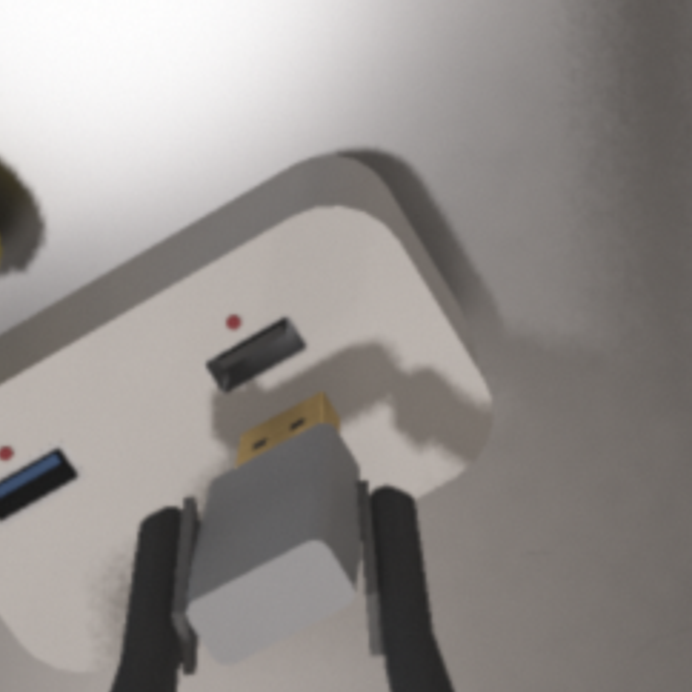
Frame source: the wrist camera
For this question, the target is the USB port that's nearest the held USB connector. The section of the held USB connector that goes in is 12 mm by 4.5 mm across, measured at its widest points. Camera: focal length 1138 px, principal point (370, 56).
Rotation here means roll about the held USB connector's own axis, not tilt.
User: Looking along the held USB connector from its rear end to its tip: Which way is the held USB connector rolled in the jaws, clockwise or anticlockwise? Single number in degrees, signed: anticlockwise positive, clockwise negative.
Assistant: 25.2
